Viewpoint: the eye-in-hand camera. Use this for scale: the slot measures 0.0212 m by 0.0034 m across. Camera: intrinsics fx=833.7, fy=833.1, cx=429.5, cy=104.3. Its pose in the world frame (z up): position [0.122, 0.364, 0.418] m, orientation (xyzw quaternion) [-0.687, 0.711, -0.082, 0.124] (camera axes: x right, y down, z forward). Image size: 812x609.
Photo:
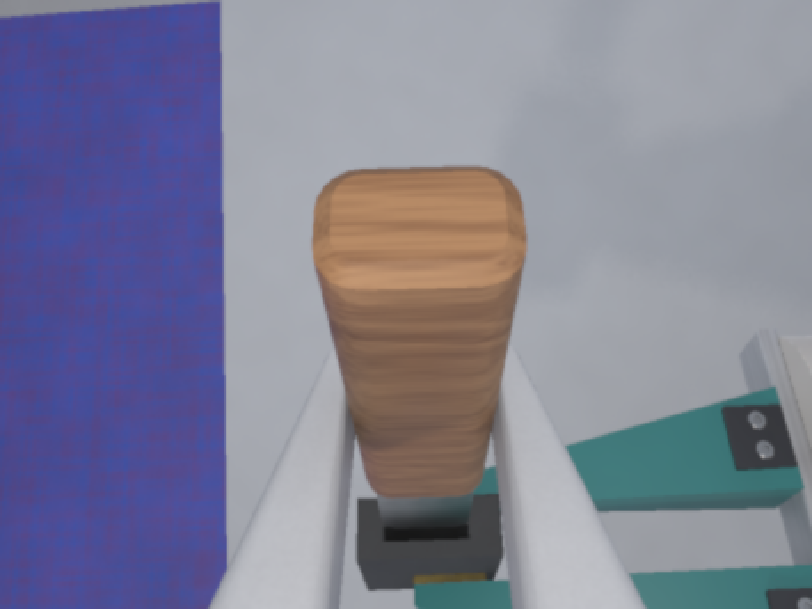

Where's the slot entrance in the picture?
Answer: (426, 532)

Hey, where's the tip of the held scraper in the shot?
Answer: (425, 525)

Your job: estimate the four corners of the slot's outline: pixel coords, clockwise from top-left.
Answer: (383, 526), (468, 523), (469, 538), (382, 541)

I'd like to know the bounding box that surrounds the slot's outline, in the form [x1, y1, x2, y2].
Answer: [382, 523, 469, 541]

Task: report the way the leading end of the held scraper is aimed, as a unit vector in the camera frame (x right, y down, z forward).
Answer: [0.00, 0.61, 0.79]

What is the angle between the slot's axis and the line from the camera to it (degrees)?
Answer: 10°

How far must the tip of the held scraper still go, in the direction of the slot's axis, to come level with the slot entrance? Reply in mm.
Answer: Hard to tell from nearly end-on: roughly 1 to 25 mm. A look from the side would settle it.

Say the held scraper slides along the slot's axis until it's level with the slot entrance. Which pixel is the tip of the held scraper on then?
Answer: (425, 530)

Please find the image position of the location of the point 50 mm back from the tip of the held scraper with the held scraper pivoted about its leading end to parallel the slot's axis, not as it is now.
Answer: (425, 471)

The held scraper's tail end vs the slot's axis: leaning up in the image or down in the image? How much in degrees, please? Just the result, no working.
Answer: 0°

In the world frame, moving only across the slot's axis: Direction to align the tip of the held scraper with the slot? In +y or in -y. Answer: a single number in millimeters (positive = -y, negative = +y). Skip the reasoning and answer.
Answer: 0.1

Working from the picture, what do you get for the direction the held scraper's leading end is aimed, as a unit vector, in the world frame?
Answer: [-0.35, 0.07, -0.93]

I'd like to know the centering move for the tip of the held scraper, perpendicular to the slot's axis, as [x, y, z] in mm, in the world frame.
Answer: [-0.5, -0.1, 0.2]

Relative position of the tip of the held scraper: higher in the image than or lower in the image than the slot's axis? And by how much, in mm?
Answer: higher, 0.5 mm

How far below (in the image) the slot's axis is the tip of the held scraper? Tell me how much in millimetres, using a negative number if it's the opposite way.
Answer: -0.5
